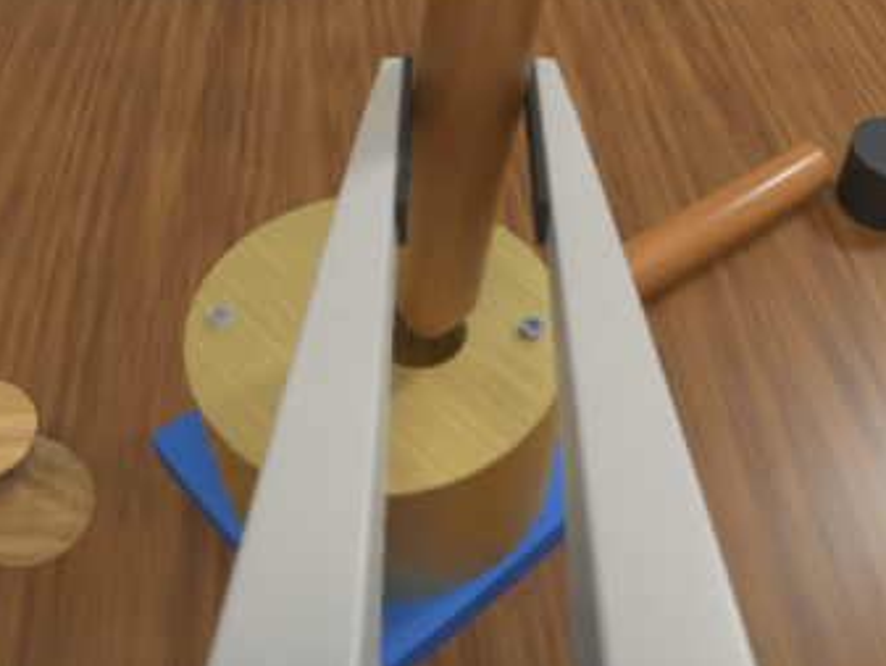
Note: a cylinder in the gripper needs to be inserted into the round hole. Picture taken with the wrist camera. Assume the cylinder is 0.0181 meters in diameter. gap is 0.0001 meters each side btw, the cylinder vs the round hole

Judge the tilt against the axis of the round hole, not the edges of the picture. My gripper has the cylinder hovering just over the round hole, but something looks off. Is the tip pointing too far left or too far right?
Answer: Too far left.

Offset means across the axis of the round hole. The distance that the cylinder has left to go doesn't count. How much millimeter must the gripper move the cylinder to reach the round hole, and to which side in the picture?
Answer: 2 mm to the left

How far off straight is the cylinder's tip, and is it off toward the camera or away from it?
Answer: 2°, away from the camera

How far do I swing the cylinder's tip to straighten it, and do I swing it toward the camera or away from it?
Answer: 2°, toward the camera

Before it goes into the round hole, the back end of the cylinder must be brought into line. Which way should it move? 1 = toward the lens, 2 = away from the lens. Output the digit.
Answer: 2
